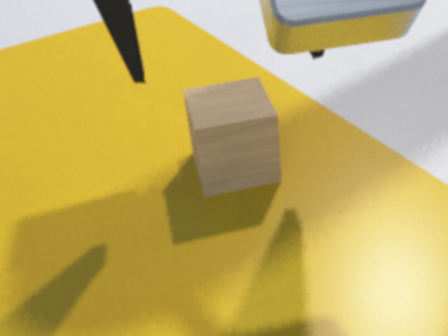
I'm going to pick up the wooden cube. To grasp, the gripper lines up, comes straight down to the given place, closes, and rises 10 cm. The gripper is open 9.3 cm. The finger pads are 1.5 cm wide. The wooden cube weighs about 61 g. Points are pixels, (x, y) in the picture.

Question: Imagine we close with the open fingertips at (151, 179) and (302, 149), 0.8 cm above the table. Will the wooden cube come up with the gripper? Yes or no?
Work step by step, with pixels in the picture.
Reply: Way in: clear.
The fingers overlap it by 3.9 cm from their tips.
Width at the pads: 4.6 cm
Once gripped, the pads press on it head-on.
Weight: about 61 g
Center of mass: (232, 135), 0.7 cm horizontally from the middle of where it's gripped
The pads can hold that.
Answer: Yes
